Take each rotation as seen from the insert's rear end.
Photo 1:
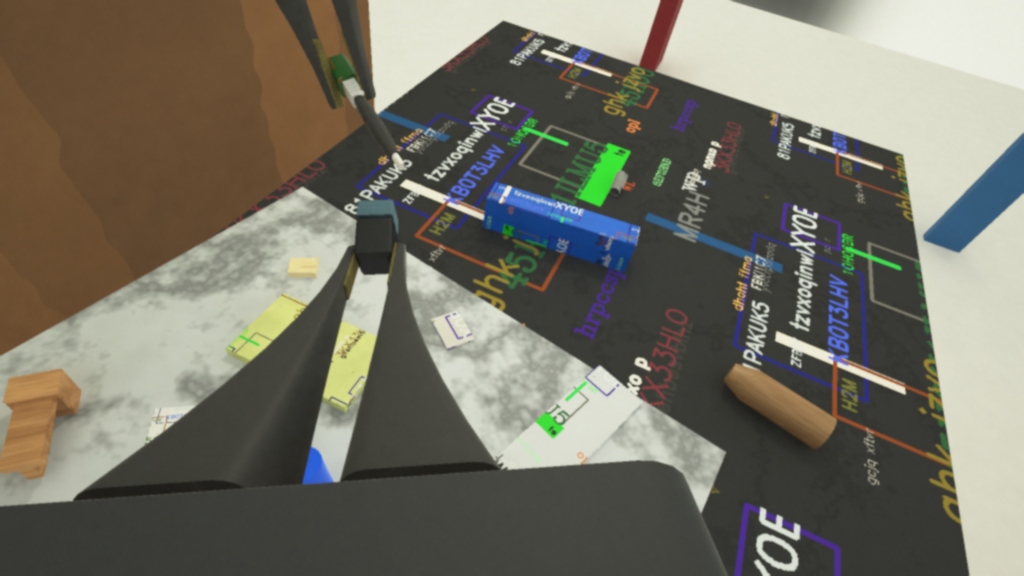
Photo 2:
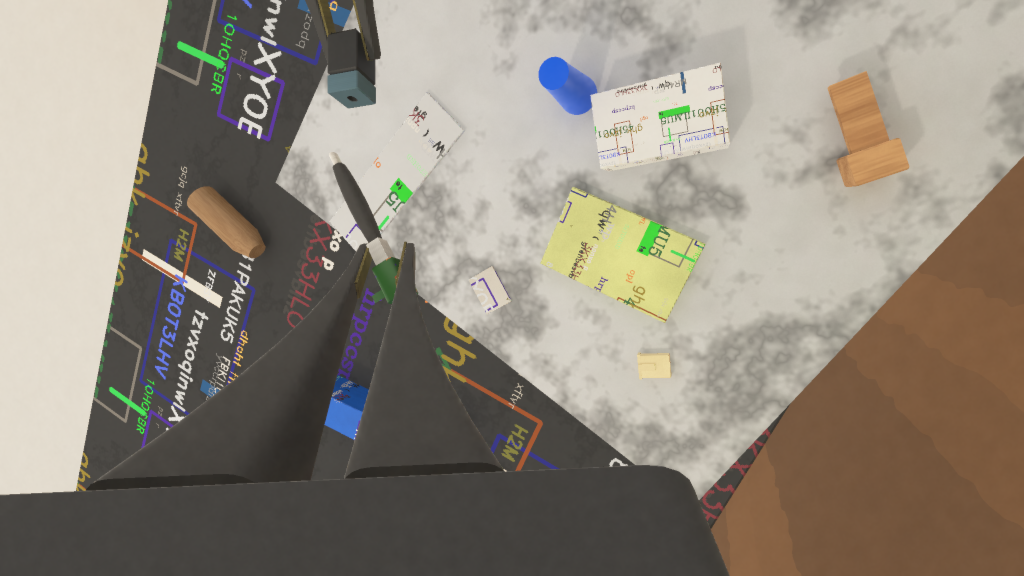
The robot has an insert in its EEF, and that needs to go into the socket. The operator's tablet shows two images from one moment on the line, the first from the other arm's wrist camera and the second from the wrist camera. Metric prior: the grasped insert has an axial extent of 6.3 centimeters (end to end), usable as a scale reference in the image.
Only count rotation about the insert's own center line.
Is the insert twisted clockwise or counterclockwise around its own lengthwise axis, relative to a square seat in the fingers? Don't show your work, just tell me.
counterclockwise

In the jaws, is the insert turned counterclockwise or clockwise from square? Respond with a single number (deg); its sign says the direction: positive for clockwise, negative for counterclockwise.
-21
